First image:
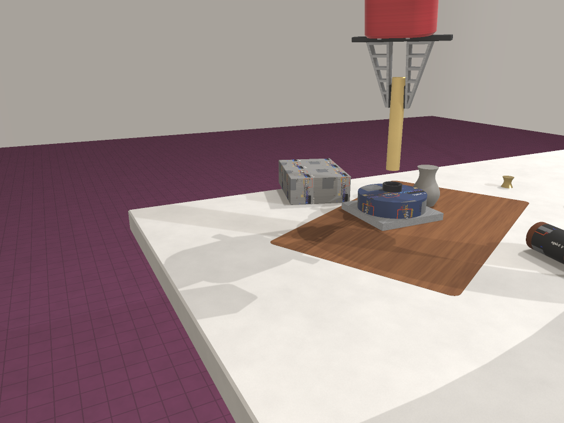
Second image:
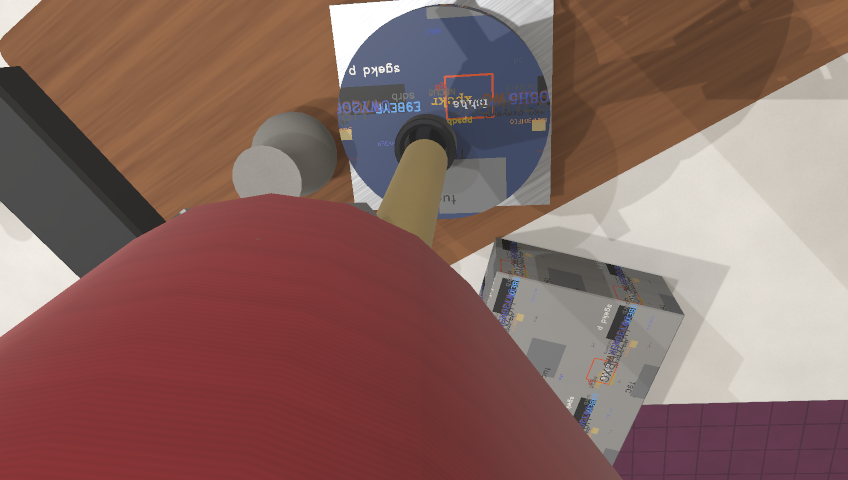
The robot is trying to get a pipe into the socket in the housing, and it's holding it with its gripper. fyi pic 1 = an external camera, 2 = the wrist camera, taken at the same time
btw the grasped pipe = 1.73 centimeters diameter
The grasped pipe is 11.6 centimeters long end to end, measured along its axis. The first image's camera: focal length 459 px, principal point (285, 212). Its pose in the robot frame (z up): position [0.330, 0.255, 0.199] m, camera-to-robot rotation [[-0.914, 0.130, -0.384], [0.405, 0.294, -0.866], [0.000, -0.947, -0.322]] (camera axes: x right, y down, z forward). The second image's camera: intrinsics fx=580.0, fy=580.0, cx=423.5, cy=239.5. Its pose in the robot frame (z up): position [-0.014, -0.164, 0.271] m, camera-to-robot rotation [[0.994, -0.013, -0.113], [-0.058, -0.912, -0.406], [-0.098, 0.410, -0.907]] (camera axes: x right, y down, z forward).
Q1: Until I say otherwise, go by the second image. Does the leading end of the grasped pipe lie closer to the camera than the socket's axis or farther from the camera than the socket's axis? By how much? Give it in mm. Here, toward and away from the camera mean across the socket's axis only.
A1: closer, 1.3 mm

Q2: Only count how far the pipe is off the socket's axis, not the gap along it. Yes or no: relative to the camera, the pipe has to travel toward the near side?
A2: No

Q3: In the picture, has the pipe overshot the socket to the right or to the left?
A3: It has overshot to the right.

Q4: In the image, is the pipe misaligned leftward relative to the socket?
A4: No

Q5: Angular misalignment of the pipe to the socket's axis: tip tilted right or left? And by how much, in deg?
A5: left, 0.2°
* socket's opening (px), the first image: (392, 183)
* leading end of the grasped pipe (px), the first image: (392, 169)
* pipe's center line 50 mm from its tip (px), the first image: (395, 131)
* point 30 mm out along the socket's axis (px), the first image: (394, 161)
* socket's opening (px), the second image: (424, 149)
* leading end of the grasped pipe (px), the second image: (425, 161)
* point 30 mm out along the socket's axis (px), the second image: (416, 171)
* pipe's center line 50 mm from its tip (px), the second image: (409, 209)
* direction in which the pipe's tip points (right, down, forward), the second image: [0.09, -0.41, 0.91]
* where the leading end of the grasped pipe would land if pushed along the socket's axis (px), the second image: (429, 147)
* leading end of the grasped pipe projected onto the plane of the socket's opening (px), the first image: (391, 183)

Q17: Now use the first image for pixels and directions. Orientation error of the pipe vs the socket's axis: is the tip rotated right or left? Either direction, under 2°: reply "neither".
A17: neither

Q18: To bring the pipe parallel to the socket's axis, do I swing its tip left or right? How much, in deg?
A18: left, 0.3°
